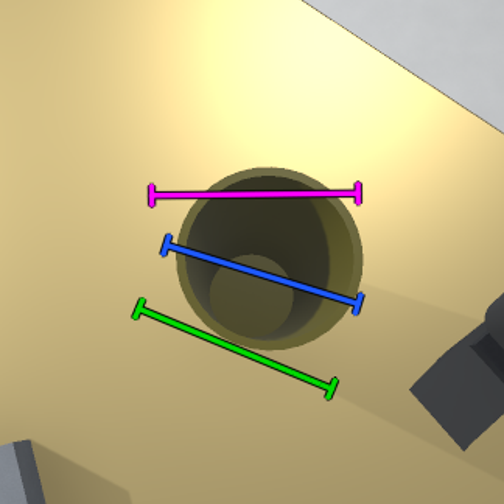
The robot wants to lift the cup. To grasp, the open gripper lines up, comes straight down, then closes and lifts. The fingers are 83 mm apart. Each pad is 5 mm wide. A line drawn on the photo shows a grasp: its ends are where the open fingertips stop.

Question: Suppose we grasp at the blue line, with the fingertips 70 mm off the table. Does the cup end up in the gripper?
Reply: Yes
